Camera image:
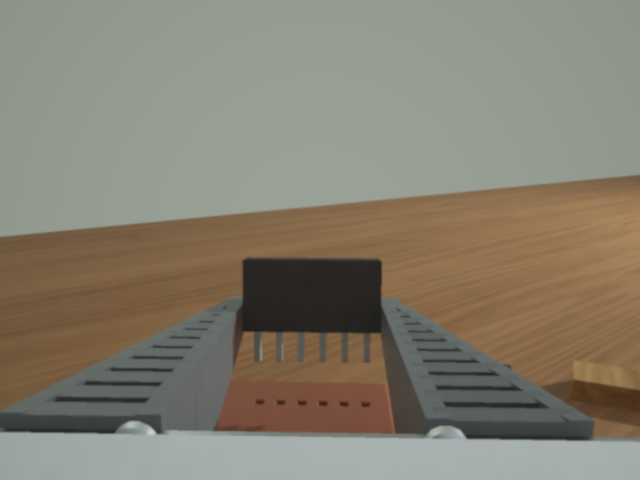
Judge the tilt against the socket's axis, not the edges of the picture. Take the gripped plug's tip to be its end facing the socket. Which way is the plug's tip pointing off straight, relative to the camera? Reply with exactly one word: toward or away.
toward
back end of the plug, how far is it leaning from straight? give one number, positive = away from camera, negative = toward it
+8°
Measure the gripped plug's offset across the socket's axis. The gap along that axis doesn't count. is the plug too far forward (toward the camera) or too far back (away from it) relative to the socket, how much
too far forward, 1.5 mm
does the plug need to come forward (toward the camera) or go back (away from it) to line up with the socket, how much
back, 1.5 mm
